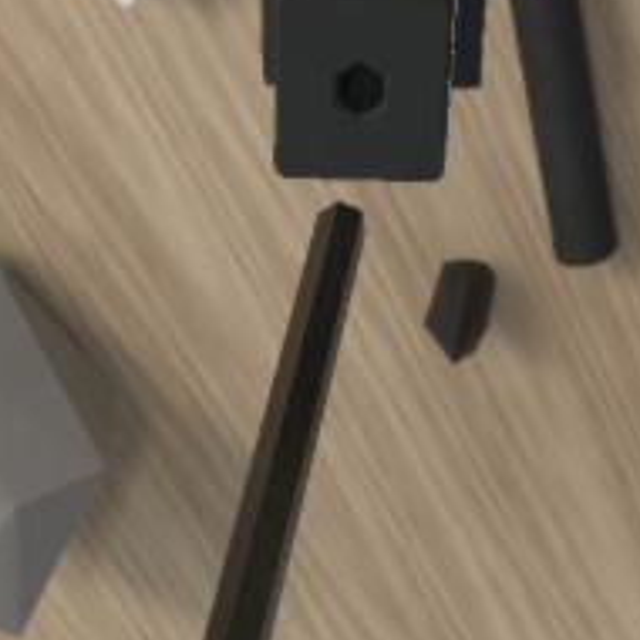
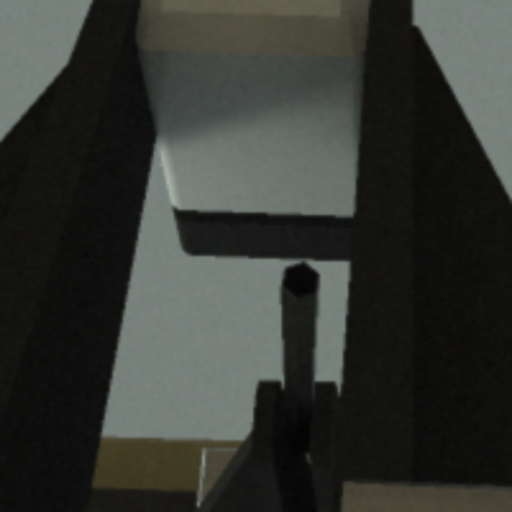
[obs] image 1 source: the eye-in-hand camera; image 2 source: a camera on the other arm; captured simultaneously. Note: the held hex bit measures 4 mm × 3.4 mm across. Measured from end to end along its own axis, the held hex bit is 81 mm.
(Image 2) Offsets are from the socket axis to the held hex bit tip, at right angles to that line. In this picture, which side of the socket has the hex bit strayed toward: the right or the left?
It has strayed toward the right.
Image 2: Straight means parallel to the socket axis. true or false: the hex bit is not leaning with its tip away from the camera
true
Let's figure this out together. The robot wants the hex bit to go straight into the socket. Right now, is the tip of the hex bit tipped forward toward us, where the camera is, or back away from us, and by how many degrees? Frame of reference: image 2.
Forward toward us, 11 degrees.
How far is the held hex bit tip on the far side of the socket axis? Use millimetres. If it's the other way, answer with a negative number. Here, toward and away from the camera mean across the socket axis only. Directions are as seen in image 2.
+2.4
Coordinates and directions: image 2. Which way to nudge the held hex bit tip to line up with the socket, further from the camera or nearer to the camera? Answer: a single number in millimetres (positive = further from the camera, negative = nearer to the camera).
-2.4
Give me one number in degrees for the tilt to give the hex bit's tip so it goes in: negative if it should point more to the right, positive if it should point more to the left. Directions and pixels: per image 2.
+2°
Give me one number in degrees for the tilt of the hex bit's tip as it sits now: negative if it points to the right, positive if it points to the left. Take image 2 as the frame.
-2°
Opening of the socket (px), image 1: [360, 91]
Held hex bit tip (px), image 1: [342, 222]
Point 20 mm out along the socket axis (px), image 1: [342, 174]
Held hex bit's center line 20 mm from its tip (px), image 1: [303, 377]
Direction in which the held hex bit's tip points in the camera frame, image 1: [0.18, -0.73, 0.66]
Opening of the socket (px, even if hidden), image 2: [282, 174]
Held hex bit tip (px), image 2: [300, 280]
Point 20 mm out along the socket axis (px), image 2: [293, 287]
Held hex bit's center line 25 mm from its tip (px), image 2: [299, 346]
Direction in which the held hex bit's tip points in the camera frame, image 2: [0.02, -0.48, -0.88]
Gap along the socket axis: 23.4 mm
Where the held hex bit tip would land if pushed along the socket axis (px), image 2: [288, 148]
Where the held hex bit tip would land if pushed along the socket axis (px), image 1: [363, 120]
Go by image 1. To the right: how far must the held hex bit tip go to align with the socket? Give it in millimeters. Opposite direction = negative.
-0.7
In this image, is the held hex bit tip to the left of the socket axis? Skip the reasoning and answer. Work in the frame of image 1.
No
